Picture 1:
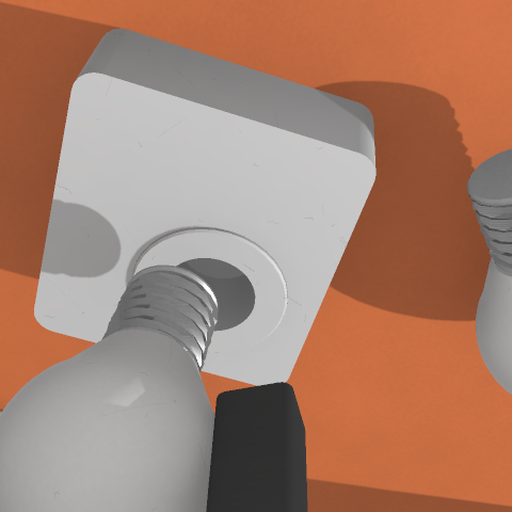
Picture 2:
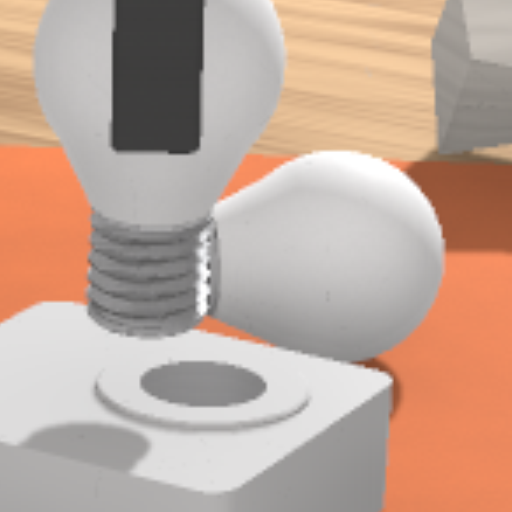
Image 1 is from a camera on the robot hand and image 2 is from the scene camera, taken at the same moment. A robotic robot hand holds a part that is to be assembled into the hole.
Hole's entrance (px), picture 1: (208, 295)
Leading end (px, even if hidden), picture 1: (173, 300)
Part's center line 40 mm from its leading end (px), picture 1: (102, 487)
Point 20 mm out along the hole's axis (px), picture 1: (193, 368)
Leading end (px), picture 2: (145, 314)
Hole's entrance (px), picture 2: (202, 383)
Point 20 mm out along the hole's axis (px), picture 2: (208, 248)
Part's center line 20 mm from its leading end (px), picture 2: (152, 180)
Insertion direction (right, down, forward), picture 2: [0.01, 0.93, 0.38]
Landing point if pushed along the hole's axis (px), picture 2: (143, 388)
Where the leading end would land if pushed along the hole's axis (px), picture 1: (183, 262)
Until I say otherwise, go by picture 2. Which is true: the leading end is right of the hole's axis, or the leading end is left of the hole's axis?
Left
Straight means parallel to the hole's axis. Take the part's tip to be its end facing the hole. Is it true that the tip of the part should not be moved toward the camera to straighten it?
No
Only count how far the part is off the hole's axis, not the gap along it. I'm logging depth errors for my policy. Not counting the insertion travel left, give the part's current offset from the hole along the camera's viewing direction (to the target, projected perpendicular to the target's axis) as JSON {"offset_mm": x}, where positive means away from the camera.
{"offset_mm": -3}
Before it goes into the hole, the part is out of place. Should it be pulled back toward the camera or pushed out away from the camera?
Pushed out
